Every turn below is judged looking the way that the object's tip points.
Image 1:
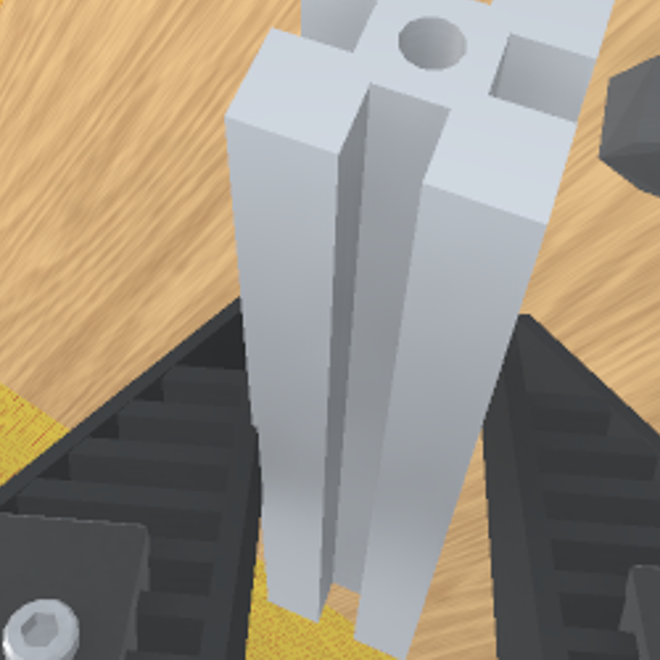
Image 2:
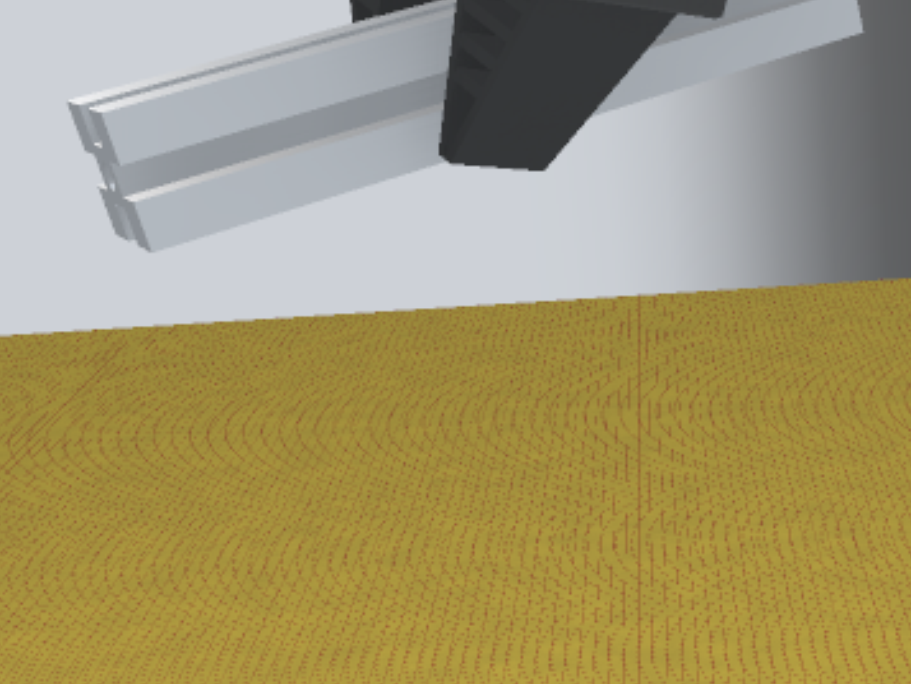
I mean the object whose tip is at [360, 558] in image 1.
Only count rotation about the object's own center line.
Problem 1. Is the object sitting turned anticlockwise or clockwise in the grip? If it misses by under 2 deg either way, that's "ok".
Clockwise
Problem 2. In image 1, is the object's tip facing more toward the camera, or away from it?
Away
